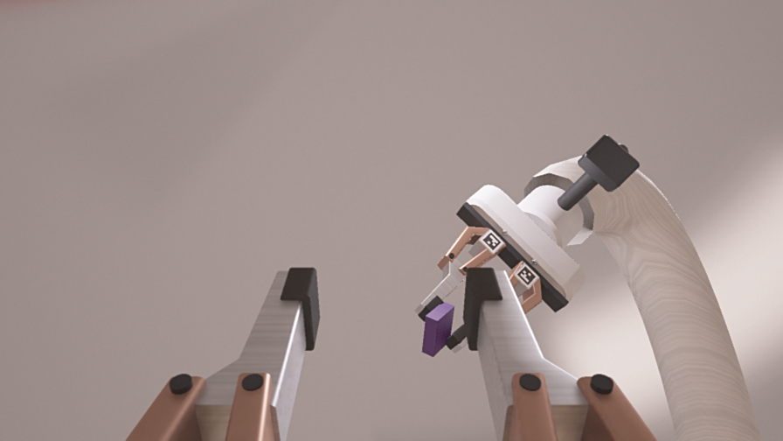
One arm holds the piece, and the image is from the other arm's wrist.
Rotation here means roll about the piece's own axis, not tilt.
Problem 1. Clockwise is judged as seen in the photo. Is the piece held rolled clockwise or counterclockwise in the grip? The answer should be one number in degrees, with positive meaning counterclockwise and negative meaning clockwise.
32
